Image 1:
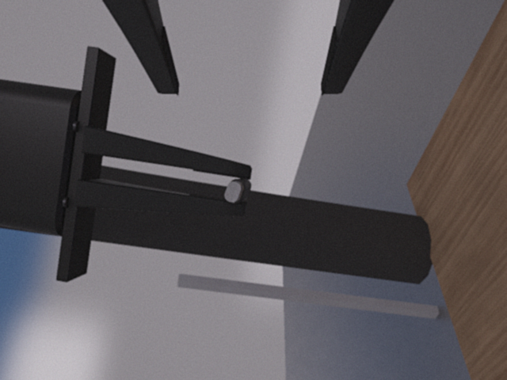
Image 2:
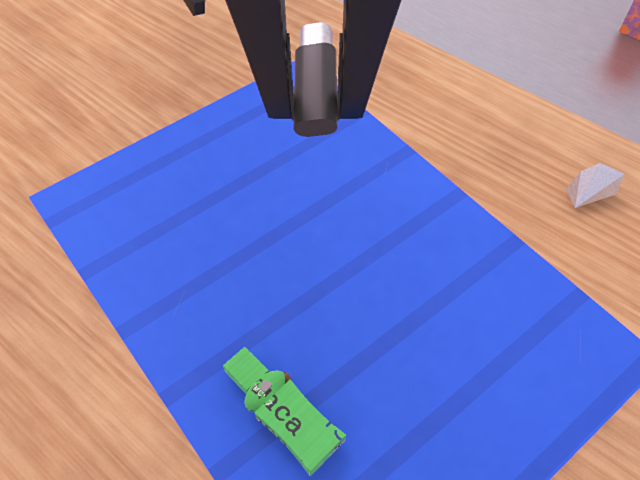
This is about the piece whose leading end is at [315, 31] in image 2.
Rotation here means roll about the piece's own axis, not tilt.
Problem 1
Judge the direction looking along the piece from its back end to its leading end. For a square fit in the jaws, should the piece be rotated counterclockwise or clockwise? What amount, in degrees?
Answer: Clockwise, 12.4 degrees
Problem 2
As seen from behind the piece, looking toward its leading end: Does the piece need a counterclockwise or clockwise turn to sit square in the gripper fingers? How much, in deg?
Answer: Clockwise, 12.4 degrees
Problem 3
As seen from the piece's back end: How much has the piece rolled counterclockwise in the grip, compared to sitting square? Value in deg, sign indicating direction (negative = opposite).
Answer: 12.4
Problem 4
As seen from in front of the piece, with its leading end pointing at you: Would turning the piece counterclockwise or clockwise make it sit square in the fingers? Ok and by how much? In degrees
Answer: Counterclockwise, 12.4 degrees
